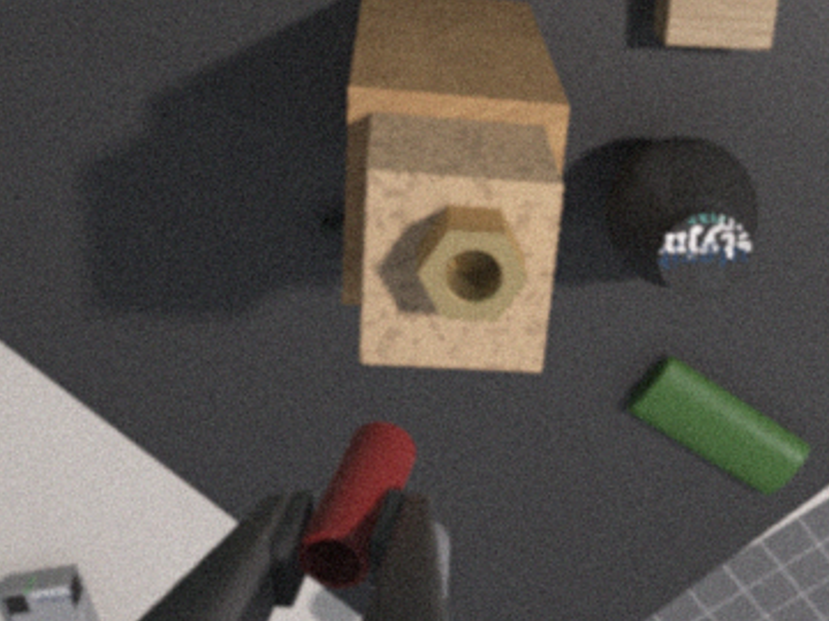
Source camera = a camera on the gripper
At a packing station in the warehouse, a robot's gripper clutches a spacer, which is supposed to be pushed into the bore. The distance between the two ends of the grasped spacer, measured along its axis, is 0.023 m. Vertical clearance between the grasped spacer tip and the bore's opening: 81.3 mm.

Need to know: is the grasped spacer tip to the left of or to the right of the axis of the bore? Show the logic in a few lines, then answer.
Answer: Tip at (383, 448), bore at (473, 277)
Gap along the axis ≈ 81.3 mm
Pushed straight in, it lands at (390, 222)
Its miss has a component of 80.2 px to the left
Scale that way ≈ 5.24 px/mm
Offset = 80.2 / 5.24 = 15.3 mm
Answer: Left
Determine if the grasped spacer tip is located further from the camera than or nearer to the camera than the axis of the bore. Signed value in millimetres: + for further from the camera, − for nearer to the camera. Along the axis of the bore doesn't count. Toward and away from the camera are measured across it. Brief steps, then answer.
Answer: Tip at (383, 448), bore at (473, 277)
Gap along the axis ≈ 81.3 mm
Pushed straight in, it lands at (390, 222)
Its miss has a component of 57.3 px nearer to the camera
Scale that way ≈ 4.81 px/mm
Offset = 57.3 / 4.81 = 11.9 mm
Answer: -11.9
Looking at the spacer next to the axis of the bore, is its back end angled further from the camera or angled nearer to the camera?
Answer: Further
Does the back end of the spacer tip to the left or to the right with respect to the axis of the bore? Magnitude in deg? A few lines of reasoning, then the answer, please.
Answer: Tip at (383, 448)
20 mm back along its center line: (338, 547)
If it were straight, that would be at (380, 538)
The difference has a component of 42.7 px to the left
At about 8.6 px/mm, that's 42.7 / 8.6 = 5.0 mm
Its back end leans asin(5.0 / 20) = 14° that way, so its tip points to the right
Answer: Left, 14 degrees
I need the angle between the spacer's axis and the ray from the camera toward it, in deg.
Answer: 40 degrees
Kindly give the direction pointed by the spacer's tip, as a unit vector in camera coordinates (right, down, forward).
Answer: [0.12, -0.54, 0.83]
